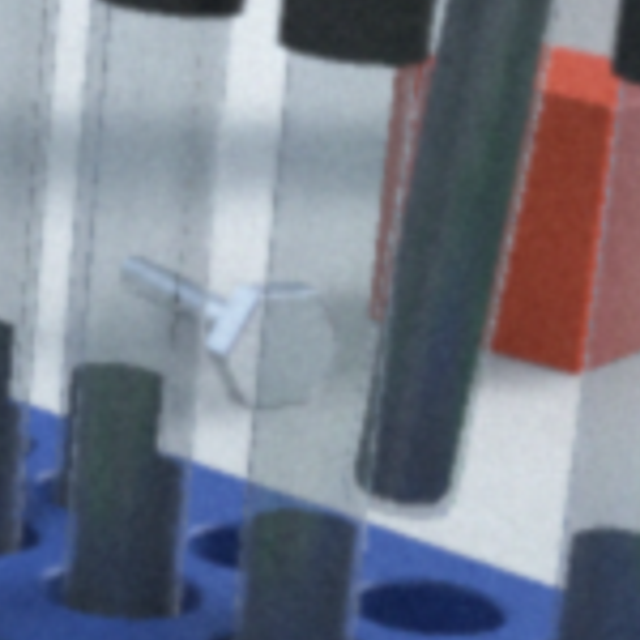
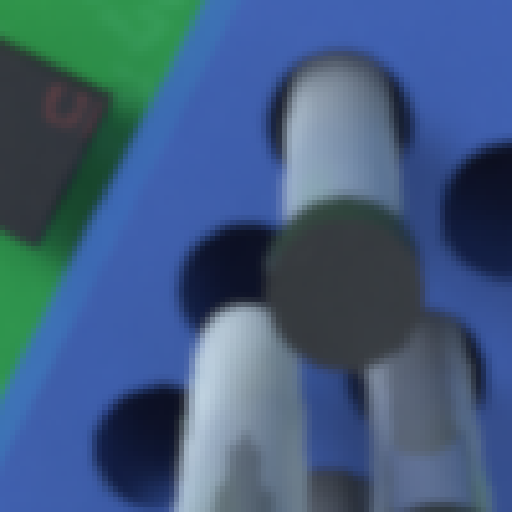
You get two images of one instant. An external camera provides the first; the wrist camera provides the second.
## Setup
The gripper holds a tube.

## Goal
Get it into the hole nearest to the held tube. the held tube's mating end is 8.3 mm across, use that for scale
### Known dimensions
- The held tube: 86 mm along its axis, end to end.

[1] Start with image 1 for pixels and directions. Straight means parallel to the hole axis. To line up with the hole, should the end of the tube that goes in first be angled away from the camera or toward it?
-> toward
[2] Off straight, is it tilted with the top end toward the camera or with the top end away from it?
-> Top toward
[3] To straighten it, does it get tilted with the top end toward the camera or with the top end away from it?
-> Top away
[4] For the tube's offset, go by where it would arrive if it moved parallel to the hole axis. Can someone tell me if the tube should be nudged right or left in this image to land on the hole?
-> It should be nudged right.
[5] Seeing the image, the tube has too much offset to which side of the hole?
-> The left
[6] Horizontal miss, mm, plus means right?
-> -3.0 mm
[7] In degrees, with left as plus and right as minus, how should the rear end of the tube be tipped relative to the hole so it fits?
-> +5°
